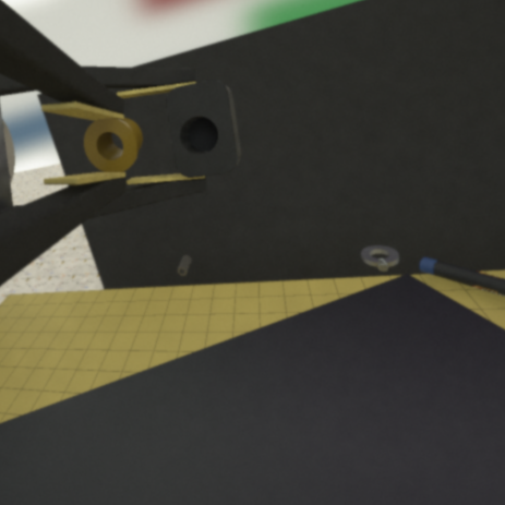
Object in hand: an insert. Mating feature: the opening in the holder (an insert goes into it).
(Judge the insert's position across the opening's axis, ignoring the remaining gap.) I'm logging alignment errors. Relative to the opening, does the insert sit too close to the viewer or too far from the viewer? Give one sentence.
It sits too far from the viewer.
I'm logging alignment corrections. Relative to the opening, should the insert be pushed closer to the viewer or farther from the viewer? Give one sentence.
It should be pushed closer to the viewer.
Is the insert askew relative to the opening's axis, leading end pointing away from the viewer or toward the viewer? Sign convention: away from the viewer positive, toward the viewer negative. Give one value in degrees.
-2
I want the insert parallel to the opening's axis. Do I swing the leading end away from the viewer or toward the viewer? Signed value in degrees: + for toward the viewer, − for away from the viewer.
-2
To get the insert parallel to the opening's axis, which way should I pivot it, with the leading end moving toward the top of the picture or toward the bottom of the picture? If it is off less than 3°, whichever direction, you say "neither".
down
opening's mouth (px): (198, 135)
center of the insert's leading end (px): (124, 137)
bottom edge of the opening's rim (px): (201, 154)
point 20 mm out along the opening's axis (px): (190, 137)
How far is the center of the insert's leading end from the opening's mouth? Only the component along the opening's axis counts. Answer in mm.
Unclear when looking along the axis: roughly 9 to 28 mm. A look from the side would settle it.
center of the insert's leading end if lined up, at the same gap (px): (189, 137)
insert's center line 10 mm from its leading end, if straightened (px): (115, 138)
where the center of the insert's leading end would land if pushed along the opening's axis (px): (139, 135)
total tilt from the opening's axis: 11°
